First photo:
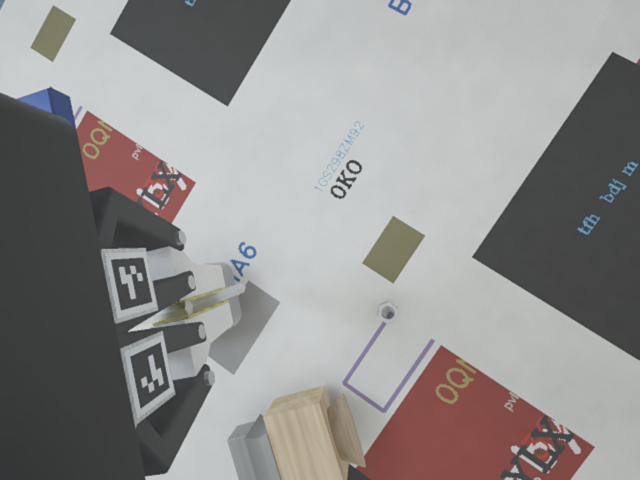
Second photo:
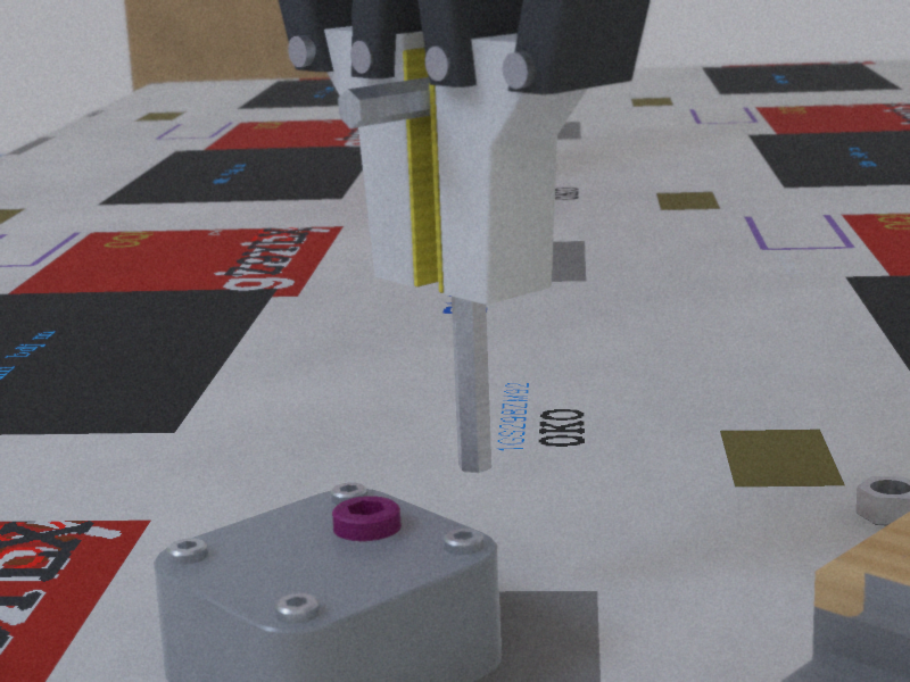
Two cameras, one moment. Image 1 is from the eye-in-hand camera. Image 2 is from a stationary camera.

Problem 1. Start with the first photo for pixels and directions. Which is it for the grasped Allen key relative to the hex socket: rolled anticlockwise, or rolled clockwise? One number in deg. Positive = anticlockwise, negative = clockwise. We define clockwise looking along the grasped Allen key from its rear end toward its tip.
0
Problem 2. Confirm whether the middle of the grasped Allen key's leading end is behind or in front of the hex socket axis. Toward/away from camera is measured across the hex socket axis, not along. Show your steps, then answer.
The first photo: tip at [240, 288], hex socket at [202, 296]
The second photo: tip at [475, 467], hex socket at [366, 507]
Let g be the gap along the axis, d the offset away from the first photo's camera, and s the offset downward in the first photo
s ≈ 2.3 mm
In the first photo it looks -18.6 mm out along the axis: 0.46 g + 0.89 d - 0.01 s = -18.6
In the second photo it looks 4.9 mm out along the axis: 0.93 g - 0.26 d - 0.28 s = 4.9
Solving: g = 0.1 mm, d = -20.9 mm
Answer: In front
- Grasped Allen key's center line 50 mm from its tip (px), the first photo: [192, 305]
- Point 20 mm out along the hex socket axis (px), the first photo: [182, 302]
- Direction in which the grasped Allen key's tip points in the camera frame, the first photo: [0.16, 0.01, 0.99]
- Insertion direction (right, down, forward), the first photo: [0.16, 0.01, 0.99]
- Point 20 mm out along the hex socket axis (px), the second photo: [358, 375]
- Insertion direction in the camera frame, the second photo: [0.04, 0.96, 0.28]
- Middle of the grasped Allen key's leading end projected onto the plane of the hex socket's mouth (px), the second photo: [475, 468]
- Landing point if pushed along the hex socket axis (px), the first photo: [240, 288]
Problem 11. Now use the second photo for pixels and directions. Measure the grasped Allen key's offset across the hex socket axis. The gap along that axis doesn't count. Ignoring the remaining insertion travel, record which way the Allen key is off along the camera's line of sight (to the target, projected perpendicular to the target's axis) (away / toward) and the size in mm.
Away, 13.3 mm
